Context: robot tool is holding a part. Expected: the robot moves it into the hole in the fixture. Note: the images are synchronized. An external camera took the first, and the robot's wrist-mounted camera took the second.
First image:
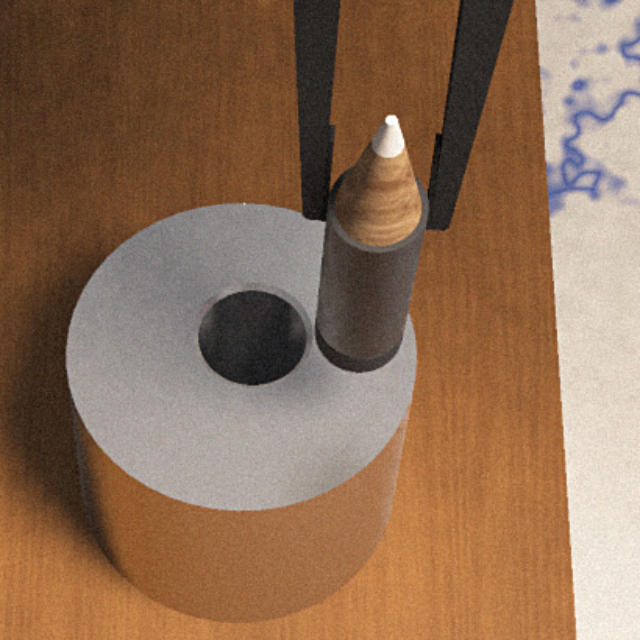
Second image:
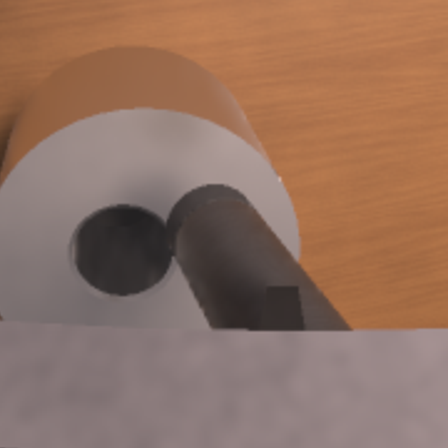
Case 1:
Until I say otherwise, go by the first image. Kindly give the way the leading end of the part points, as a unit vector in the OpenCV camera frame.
[0.02, 0.28, 0.96]

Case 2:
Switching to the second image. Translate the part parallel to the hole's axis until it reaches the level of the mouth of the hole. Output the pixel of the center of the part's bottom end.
(190, 163)

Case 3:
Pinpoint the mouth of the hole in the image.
(123, 255)

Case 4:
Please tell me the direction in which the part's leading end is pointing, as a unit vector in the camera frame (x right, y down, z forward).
[-0.32, -0.24, 0.92]

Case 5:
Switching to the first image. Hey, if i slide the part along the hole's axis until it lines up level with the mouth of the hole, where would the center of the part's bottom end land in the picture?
(348, 411)

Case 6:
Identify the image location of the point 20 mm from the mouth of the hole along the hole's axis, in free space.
(254, 287)

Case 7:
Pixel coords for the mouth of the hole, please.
(252, 334)

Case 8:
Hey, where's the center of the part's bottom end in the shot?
(358, 333)

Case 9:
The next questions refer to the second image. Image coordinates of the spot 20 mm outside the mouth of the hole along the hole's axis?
(127, 296)

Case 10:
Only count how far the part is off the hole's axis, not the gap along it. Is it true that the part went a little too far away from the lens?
No

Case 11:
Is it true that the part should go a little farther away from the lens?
Yes

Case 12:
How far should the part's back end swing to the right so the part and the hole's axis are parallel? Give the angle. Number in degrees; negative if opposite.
-7

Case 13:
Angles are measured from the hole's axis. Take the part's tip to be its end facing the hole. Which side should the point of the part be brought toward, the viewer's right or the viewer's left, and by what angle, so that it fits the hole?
The viewer's right, 7°

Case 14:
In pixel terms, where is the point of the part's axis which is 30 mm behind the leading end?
(256, 297)

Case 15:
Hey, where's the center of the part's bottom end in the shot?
(209, 224)

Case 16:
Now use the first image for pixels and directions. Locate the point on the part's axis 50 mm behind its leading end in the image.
(374, 227)

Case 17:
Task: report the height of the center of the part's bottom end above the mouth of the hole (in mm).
34.0 mm

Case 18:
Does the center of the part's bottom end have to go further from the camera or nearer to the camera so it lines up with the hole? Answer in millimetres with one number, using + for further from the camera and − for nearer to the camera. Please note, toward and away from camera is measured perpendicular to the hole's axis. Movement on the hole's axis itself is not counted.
17.2

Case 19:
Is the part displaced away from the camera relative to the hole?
No
